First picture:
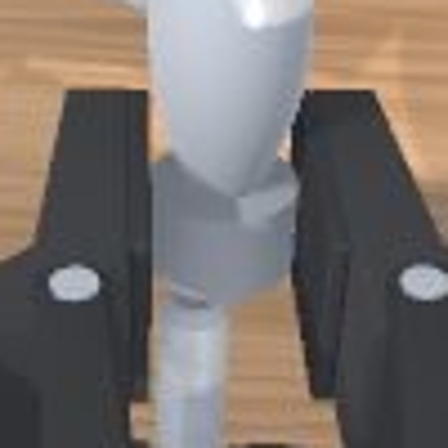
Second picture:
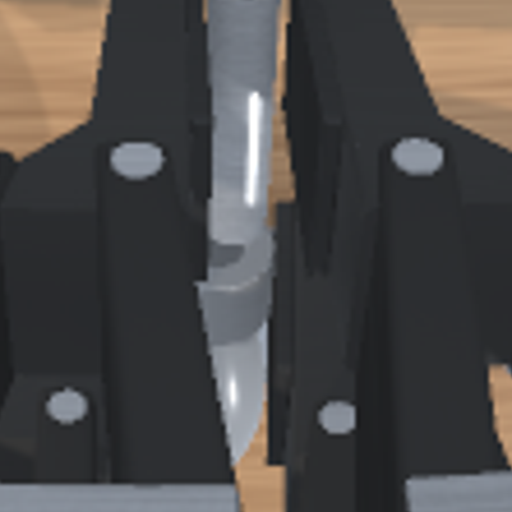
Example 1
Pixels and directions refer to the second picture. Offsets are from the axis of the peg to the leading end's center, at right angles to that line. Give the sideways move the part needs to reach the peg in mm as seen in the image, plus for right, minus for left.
+2.8 mm
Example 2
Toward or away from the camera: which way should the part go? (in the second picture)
Toward the camera
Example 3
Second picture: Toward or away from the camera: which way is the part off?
Away from the camera
